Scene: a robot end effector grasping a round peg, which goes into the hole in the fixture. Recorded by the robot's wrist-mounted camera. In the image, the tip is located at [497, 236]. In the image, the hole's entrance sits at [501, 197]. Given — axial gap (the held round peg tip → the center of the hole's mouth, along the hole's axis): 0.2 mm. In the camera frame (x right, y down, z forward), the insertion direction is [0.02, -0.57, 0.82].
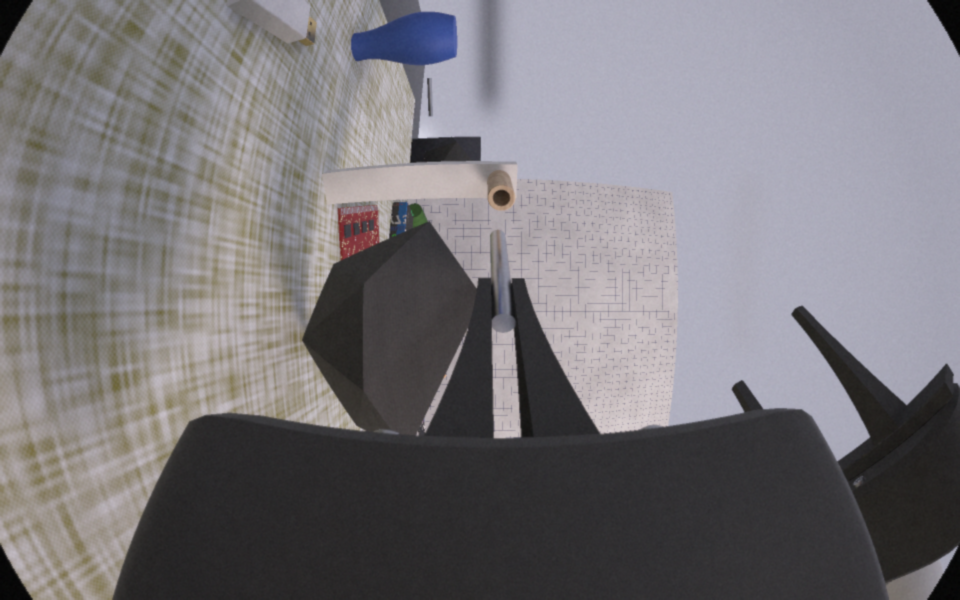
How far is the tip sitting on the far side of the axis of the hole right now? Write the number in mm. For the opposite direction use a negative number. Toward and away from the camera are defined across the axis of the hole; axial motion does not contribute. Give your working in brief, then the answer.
Tip at [497, 236], hole at [501, 197]
Gap along the axis ≈ 0.2 mm
Pushed straight in, it lands at [497, 236]
Its miss has a component of 38.4 px away from the camera
Scale that way ≈ 2.29 px/mm
Offset = 38.4 / 2.29 = 16.8 mm
Answer: 16.8
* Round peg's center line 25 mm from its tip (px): [499, 265]
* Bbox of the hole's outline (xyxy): [492, 189, 510, 206]
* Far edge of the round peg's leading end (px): [498, 244]
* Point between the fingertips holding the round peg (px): [500, 285]
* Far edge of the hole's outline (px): [502, 206]
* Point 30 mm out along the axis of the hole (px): [505, 226]
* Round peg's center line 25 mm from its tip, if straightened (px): [499, 265]
